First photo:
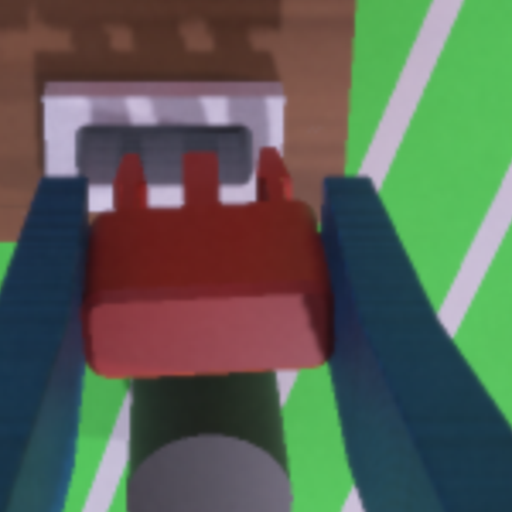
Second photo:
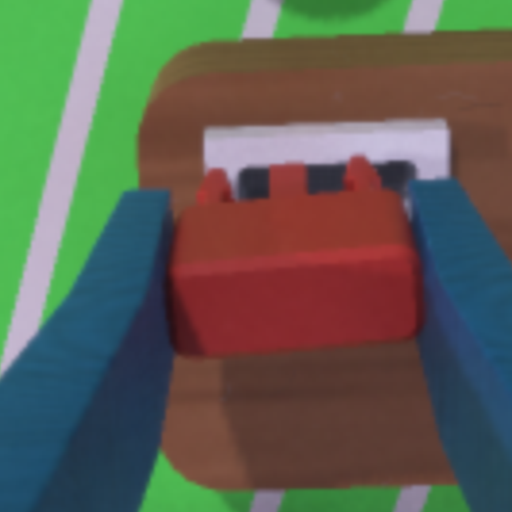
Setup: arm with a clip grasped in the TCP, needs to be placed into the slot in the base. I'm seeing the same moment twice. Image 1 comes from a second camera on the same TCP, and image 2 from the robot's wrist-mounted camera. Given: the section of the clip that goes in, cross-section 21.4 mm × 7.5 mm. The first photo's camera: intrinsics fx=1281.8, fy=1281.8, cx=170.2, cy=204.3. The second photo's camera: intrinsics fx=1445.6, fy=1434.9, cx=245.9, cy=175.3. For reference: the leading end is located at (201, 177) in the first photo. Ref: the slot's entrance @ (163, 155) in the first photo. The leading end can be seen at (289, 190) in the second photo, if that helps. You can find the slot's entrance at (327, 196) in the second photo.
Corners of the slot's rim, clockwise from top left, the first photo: (74, 124), (253, 124), (251, 186), (76, 186)
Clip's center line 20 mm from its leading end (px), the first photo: (204, 253)
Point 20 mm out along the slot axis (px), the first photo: (163, 228)
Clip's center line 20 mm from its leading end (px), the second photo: (291, 247)
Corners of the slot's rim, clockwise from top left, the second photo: (235, 167), (418, 160), (418, 225), (238, 231)
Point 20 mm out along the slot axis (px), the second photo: (334, 252)
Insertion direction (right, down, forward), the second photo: [0.02, -0.30, 0.95]
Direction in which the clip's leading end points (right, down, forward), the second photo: [0.02, -0.30, 0.95]
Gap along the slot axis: 2.7 mm
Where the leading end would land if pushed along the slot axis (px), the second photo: (289, 184)
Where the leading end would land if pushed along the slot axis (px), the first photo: (200, 168)
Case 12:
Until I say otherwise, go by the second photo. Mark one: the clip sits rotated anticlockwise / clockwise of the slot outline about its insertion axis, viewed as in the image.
anticlockwise
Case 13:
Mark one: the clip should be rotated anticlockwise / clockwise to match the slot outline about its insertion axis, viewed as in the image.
clockwise
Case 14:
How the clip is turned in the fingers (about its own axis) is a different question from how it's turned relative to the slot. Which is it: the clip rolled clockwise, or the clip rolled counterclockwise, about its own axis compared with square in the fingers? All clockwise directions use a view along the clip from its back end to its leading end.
Counterclockwise
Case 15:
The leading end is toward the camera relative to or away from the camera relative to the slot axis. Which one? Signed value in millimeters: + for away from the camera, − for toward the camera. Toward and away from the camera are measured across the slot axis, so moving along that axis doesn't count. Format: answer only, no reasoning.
-2.0
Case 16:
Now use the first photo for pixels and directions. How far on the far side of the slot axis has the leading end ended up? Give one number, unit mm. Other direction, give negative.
1.9
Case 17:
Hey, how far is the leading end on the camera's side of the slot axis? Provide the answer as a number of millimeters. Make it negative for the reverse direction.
-1.9
